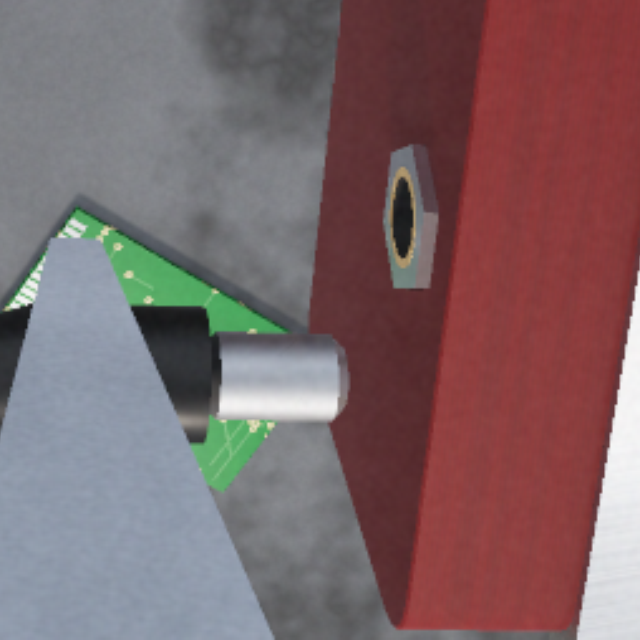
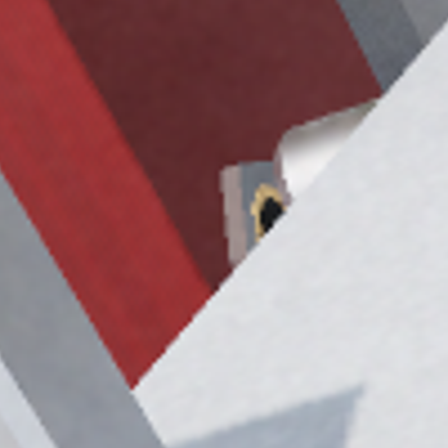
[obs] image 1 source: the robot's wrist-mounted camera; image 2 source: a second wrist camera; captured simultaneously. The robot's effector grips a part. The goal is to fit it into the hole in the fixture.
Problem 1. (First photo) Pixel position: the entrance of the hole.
[402, 217]
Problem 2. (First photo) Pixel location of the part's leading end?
[342, 377]
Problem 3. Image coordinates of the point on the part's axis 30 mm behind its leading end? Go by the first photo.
[41, 371]
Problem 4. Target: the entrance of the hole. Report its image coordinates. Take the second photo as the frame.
[284, 248]
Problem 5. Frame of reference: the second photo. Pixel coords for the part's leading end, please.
[291, 188]
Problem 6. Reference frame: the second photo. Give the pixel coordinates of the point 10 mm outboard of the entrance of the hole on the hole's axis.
[396, 209]
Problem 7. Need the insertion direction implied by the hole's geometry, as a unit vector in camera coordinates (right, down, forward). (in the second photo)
[-0.92, 0.32, 0.22]
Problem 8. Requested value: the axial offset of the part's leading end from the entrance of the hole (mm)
7.9 mm
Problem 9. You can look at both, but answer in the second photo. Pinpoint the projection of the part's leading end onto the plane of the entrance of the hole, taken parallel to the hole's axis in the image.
[195, 221]
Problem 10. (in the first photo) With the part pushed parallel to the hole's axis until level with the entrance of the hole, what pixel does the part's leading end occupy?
[420, 379]
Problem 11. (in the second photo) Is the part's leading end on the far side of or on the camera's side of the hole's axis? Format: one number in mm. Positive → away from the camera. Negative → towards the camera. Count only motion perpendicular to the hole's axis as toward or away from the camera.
-16.6
